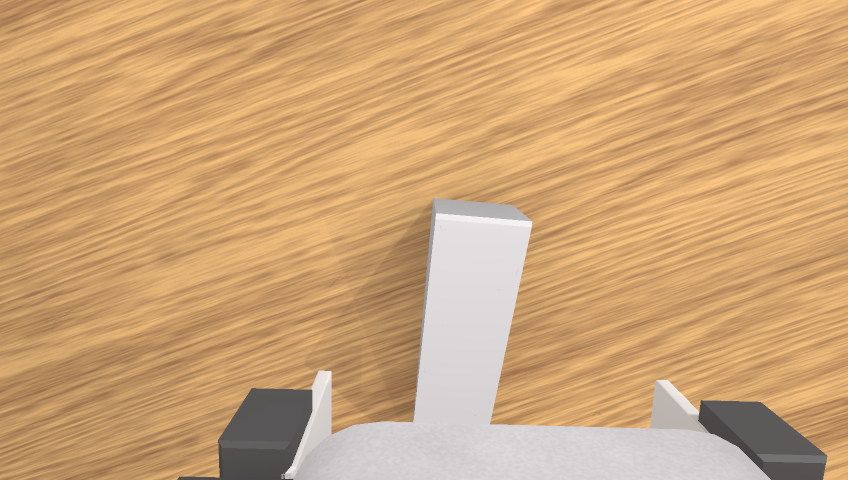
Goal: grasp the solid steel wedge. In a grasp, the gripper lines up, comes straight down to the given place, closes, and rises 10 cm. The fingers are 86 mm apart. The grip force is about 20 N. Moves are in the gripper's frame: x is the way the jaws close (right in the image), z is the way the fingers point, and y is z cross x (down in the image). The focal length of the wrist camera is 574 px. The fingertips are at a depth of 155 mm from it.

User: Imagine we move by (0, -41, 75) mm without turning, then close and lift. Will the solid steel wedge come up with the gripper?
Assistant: Yes
